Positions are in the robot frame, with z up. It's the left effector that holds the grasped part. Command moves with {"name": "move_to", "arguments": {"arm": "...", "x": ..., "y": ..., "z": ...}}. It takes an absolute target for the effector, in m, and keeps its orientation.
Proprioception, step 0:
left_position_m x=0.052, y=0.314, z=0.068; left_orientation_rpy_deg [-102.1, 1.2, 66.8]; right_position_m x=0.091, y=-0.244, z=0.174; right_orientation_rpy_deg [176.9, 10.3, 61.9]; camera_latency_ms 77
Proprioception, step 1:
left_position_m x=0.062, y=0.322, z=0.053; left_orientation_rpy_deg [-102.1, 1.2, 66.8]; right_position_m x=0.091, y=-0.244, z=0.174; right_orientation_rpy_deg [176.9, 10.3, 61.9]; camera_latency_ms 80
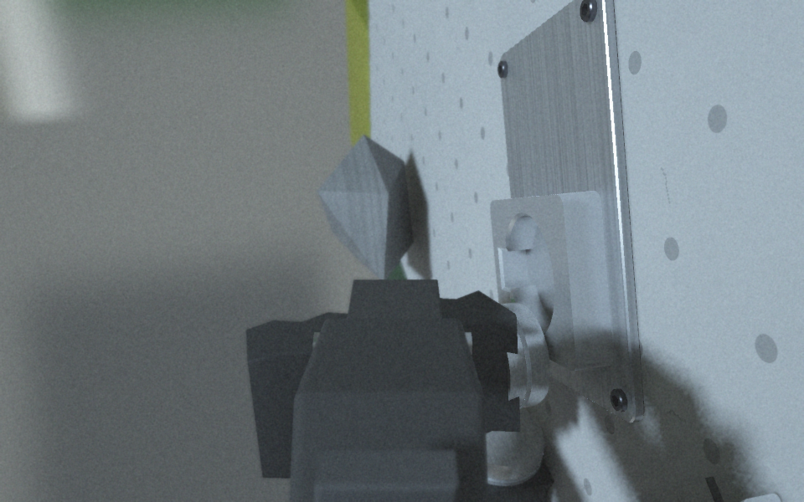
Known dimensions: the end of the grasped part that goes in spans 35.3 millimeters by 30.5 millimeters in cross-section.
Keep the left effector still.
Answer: {"name": "move_to", "arguments": {"arm": "left", "x": 0.062, "y": 0.322, "z": 0.053}}
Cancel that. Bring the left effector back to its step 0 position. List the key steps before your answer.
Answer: Now at x=0.062, y=0.322, z=0.053
Move by x=-0.010, y=-0.008, z=0.015
x: 0.062 - 0.010 = 0.052
y: 0.322 - 0.008 = 0.314
z: 0.053 + 0.015 = 0.068
Final answer: {"name": "move_to", "arguments": {"arm": "left", "x": 0.052, "y": 0.314, "z": 0.068}}
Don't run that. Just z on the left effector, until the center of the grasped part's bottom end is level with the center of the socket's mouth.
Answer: {"name": "move_to", "arguments": {"arm": "left", "x": 0.062, "y": 0.322, "z": 0.051}}
